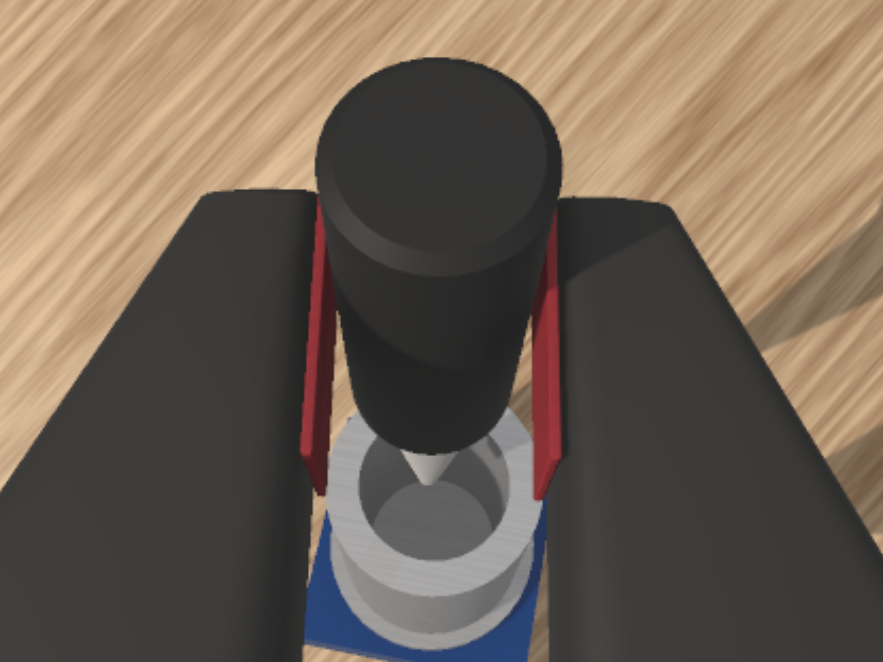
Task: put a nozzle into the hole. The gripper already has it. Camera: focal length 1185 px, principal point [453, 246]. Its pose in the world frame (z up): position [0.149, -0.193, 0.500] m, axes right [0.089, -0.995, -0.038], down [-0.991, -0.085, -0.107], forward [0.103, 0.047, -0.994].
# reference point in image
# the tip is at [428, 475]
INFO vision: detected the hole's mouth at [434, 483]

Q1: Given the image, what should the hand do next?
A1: It's lined up and straight, so guide it straight in.

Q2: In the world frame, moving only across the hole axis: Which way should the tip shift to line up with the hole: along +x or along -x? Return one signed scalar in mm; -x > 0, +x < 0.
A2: 0.3

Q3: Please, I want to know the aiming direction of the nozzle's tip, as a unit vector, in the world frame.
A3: [-0.32, 0.04, -0.95]

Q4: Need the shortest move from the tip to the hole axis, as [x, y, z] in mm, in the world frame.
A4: [-0.3, -0.7, 0.1]
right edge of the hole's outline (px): [509, 484]
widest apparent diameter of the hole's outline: 151 px
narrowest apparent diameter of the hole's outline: 149 px
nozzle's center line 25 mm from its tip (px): [430, 414]
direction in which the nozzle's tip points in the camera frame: [-0.03, 0.41, 0.91]
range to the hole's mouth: 14.0 cm
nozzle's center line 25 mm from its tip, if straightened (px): [429, 414]
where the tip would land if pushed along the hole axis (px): [428, 480]
